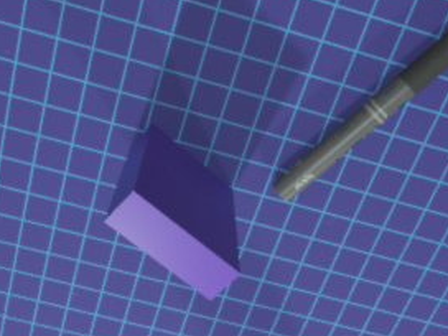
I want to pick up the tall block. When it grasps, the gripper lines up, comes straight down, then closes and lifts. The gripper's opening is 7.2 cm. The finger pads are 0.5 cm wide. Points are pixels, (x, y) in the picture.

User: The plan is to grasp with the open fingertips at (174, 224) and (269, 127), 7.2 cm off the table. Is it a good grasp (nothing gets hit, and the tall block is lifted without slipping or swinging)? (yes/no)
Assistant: no
